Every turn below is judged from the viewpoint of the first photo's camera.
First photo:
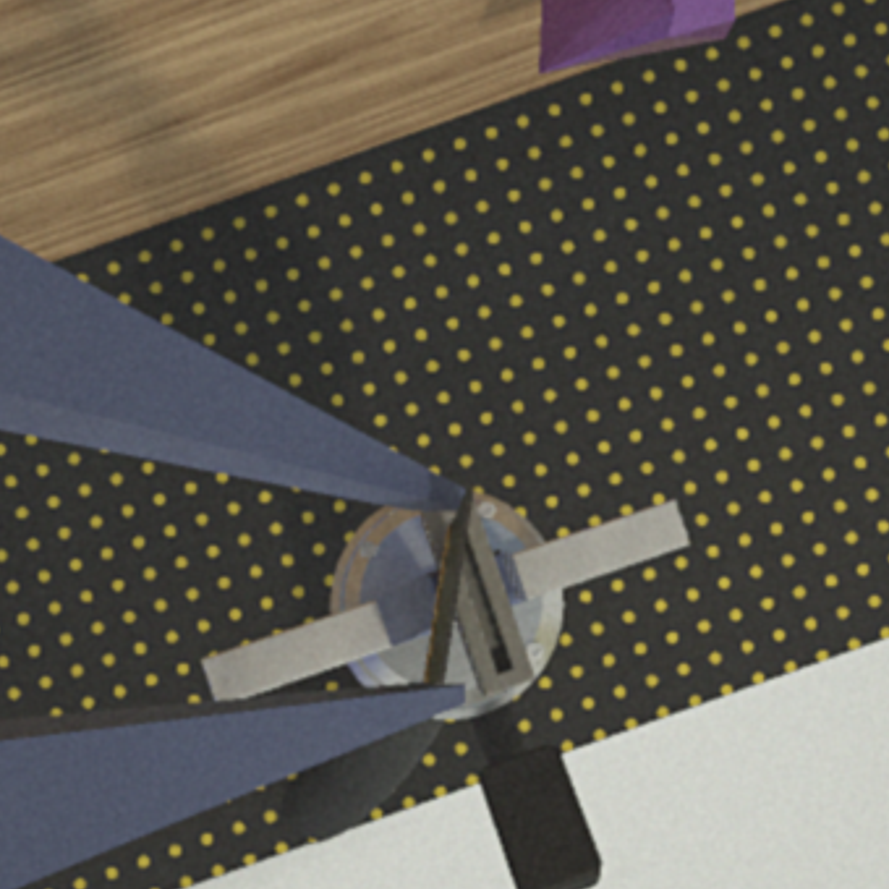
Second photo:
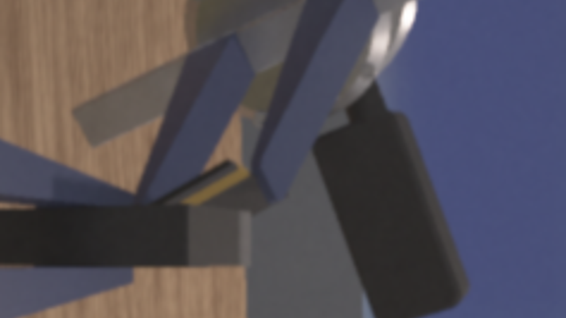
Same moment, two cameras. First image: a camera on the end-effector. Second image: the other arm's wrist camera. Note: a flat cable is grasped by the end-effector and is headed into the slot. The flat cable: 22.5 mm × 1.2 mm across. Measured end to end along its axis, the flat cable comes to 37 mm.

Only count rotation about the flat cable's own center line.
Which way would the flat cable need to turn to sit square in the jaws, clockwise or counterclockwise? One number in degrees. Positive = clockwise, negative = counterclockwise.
-8.1
